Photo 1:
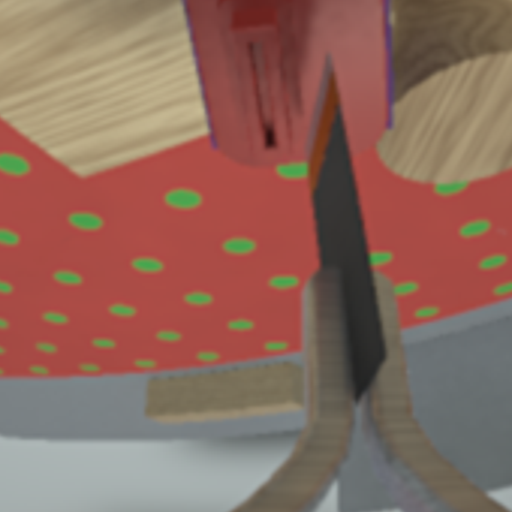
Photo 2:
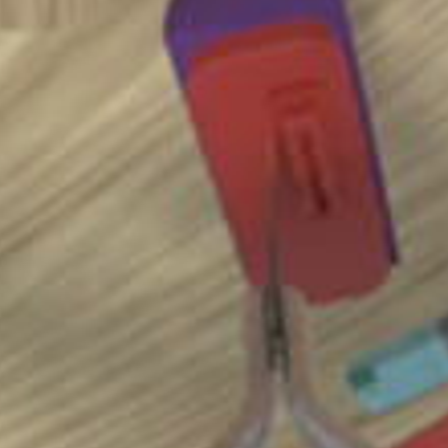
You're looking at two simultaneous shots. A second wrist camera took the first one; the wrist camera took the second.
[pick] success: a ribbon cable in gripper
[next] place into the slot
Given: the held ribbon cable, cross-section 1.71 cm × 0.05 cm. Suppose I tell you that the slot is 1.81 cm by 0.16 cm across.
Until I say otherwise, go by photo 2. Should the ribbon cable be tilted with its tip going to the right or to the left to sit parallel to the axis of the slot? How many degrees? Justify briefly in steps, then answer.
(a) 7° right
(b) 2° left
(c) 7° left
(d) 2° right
Tip at (270, 178)
30 mm back along its center line: (273, 304)
If it were straight, that would be at (281, 310)
The difference has a component of 7.3 px to the left
At about 7.34 px/mm, that's 7.3 / 7.34 = 1.0 mm
Its tail end leans asin(1.0 / 30) = 2° that way, so its tip points to the right
Answer: b
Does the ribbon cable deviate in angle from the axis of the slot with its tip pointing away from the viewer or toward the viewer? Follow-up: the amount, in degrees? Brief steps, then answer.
If it were straight, the ribbon cable would be seen about 39° from end-on
It's seen about 36° from end-on
Its tail end leans 39 - 36 = 3° toward the viewer, so its tip points away from the viewer
Answer: away, 3°
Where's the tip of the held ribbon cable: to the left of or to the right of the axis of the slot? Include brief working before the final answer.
Tip at (270, 178), slot at (313, 172)
Gap along the axis ≈ 0.6 mm
Pushed straight in, it lands at (270, 176)
Its miss has a component of 43.7 px to the left
Scale that way ≈ 6.12 px/mm
Offset = 43.7 / 6.12 = 7.1 mm
Answer: left
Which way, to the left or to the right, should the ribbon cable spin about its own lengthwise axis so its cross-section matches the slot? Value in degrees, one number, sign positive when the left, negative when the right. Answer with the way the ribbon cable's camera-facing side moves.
14
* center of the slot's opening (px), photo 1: (263, 98)
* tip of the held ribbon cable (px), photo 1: (317, 103)
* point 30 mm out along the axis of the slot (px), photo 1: (264, 276)
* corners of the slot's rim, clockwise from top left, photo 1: (249, 43), (261, 42), (276, 147), (265, 148)
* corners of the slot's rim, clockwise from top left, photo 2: (297, 131), (307, 129), (329, 211), (319, 213)
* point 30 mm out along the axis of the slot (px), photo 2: (333, 303)
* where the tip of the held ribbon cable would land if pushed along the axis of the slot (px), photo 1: (316, 100)
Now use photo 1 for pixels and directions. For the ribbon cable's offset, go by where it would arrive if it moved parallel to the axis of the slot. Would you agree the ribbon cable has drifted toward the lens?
No
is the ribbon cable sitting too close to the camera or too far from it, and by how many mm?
too far from the camera, 1.1 mm
